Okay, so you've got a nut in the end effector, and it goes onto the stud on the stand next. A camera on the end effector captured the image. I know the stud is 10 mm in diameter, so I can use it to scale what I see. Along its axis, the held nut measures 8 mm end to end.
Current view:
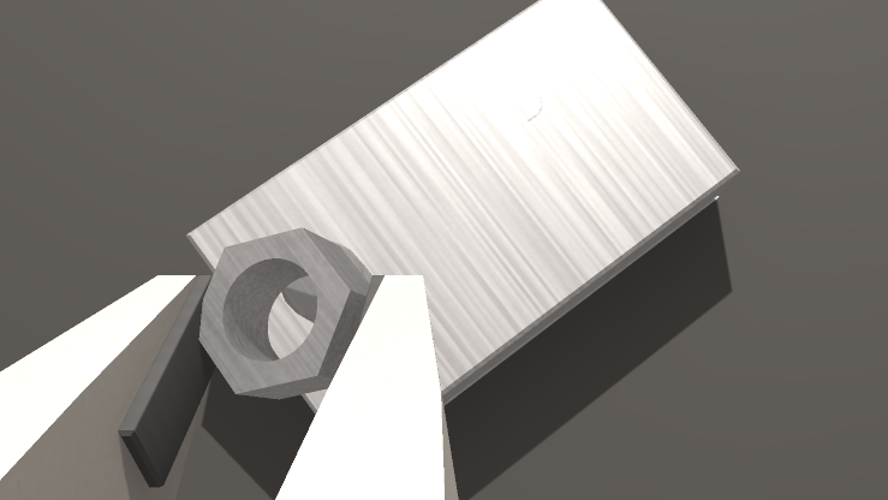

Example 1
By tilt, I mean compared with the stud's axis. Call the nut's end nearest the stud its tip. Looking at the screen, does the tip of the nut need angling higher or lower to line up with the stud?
Higher
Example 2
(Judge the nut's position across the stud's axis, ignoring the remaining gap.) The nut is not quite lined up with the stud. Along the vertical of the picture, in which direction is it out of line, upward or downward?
Downward
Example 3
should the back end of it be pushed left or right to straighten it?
right
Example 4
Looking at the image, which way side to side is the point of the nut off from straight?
Right
